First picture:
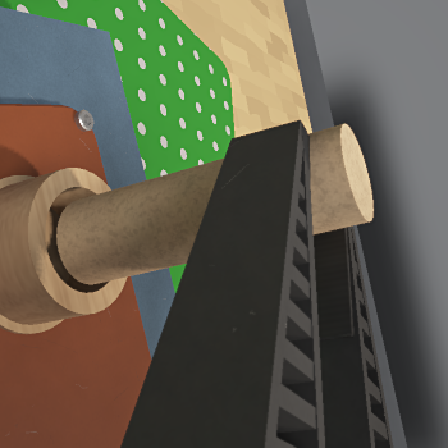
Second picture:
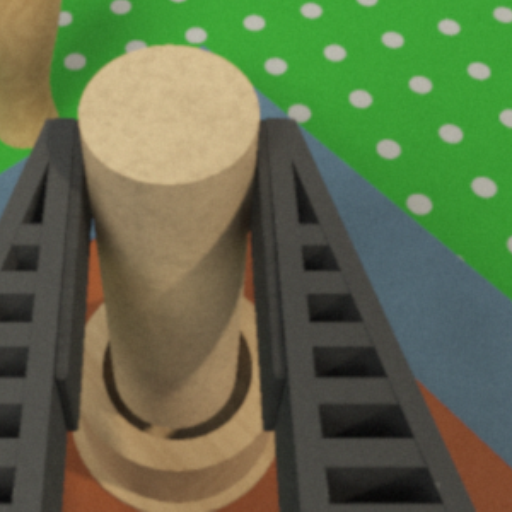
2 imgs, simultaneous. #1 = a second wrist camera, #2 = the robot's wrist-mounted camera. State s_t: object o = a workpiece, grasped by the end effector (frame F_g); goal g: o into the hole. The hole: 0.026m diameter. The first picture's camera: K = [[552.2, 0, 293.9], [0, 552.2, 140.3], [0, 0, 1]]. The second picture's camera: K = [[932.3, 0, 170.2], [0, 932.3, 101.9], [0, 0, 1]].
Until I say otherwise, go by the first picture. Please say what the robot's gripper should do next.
It's lined up and straight, so push it straight in.
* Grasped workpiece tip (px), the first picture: (88, 241)
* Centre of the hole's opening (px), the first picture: (85, 238)
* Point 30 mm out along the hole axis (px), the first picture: (192, 212)
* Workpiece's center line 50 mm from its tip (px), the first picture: (276, 192)
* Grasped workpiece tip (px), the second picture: (175, 368)
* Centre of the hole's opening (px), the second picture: (177, 365)
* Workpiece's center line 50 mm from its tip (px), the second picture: (171, 201)
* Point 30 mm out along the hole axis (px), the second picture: (177, 278)
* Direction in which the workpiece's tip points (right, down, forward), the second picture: [0.01, 0.65, 0.76]
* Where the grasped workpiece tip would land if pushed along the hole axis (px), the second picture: (175, 372)
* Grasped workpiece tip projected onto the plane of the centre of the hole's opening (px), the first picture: (83, 242)
